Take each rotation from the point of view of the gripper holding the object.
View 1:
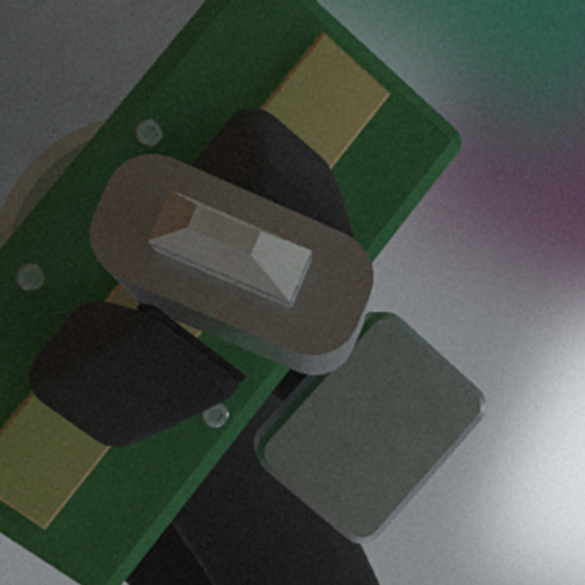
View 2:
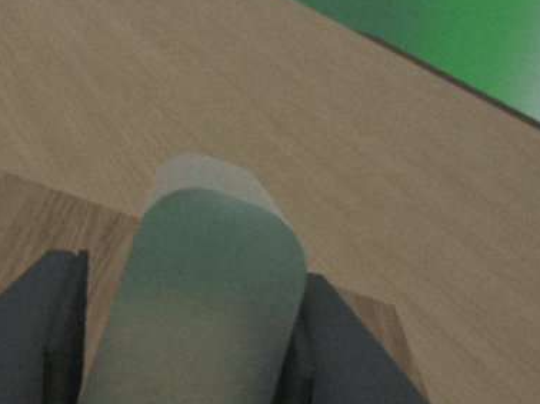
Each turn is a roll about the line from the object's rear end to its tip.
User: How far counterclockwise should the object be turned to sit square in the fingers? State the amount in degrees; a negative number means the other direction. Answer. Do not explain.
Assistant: 14
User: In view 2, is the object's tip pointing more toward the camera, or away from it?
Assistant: Away
